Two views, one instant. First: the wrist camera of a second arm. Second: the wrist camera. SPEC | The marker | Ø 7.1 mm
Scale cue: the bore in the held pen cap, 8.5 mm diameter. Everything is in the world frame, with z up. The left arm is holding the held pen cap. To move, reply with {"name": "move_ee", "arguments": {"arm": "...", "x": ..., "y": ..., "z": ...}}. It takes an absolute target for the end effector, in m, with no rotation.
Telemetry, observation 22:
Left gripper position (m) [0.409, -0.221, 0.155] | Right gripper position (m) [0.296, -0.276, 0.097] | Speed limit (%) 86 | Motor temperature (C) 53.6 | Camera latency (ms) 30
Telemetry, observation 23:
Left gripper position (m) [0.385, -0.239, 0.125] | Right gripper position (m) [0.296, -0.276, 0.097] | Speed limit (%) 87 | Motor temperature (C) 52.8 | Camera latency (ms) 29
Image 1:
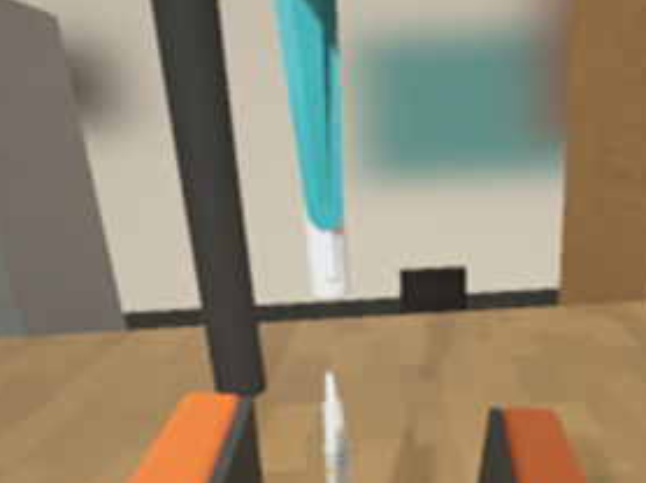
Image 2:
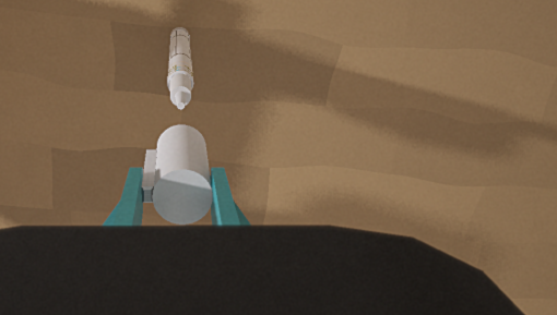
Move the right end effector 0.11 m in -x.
{"name": "move_ee", "arguments": {"arm": "right", "x": 0.186, "y": -0.276, "z": 0.097}}
